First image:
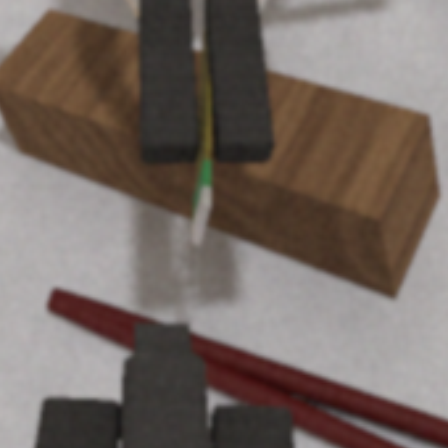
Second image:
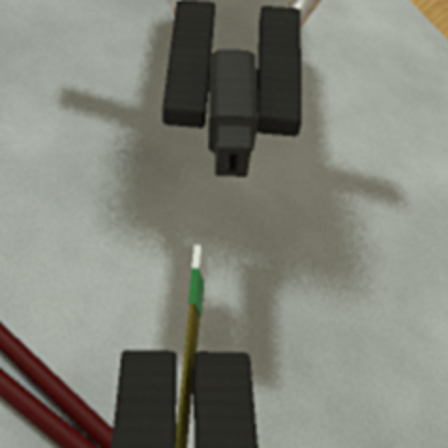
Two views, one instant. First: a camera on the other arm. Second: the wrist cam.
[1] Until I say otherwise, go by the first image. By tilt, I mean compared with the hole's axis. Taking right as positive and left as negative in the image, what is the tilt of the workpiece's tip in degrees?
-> -5°
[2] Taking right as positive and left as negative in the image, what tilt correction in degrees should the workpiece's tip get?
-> 5°
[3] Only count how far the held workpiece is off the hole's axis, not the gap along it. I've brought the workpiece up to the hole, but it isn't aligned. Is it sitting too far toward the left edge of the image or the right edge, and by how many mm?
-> The right edge, 6.6 mm
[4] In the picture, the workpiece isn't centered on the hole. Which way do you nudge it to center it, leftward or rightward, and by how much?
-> Leftward, 6.6 mm
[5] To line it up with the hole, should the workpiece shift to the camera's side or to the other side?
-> the other side
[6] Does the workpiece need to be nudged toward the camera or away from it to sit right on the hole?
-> Away from it
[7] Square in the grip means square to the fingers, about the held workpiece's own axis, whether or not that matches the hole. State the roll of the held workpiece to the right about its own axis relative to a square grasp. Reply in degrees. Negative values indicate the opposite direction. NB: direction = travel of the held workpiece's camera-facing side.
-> 10
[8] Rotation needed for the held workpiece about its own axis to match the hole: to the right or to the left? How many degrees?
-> Left, 10 deg
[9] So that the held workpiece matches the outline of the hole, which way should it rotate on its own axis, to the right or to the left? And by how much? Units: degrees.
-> Left, 10 deg
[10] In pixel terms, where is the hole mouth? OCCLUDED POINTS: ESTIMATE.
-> (160, 358)
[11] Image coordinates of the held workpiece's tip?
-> (201, 224)
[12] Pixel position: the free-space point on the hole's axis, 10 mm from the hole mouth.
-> (158, 298)
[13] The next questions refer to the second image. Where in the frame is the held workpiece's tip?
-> (200, 253)
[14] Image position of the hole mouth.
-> (232, 163)
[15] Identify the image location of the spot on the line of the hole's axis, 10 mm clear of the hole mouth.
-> (233, 210)
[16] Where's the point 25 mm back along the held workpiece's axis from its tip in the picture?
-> (185, 407)
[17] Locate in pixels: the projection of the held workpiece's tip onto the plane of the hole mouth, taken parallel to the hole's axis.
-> (202, 153)
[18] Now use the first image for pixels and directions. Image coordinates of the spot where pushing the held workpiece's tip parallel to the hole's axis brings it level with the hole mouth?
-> (211, 335)
